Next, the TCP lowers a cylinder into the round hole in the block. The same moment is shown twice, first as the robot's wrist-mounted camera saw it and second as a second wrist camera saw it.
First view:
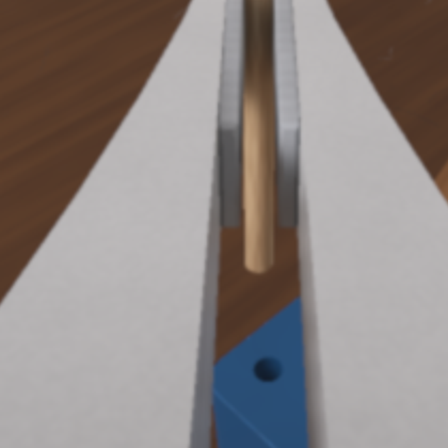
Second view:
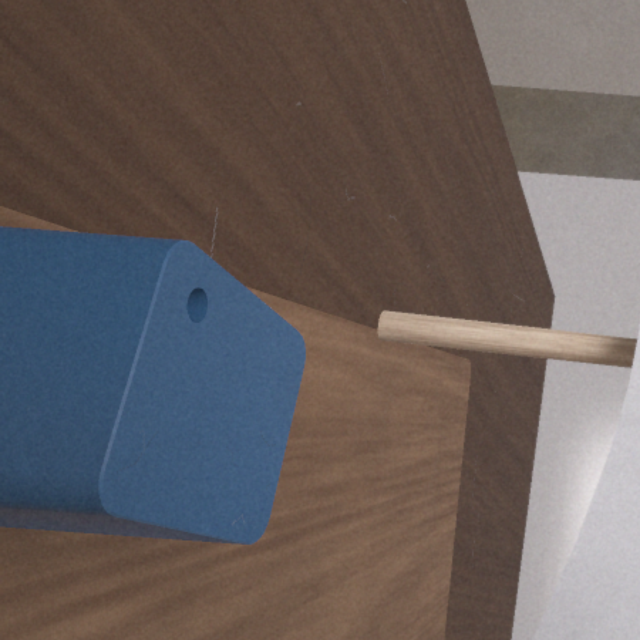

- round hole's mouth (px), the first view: (268, 369)
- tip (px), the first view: (259, 262)
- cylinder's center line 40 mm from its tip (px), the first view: (259, 51)
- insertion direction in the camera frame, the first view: [0.06, 0.87, 0.49]
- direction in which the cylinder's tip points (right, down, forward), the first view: [0.00, 0.88, 0.47]
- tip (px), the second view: (382, 325)
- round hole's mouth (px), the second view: (197, 305)
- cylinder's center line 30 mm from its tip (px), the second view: (585, 348)
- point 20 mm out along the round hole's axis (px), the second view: (331, 315)
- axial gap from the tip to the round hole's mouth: 28.5 mm
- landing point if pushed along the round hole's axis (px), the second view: (190, 311)
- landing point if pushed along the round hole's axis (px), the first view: (268, 379)

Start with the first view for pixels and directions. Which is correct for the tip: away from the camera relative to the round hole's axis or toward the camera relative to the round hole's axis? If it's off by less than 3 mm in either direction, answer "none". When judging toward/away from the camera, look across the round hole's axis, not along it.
none

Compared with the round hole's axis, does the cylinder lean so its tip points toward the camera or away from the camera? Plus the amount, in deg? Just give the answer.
toward, 1°

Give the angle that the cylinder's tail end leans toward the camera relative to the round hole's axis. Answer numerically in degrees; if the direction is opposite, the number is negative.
-1

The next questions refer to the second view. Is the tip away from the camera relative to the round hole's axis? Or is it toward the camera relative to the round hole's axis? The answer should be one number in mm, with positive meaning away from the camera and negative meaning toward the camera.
-1.8
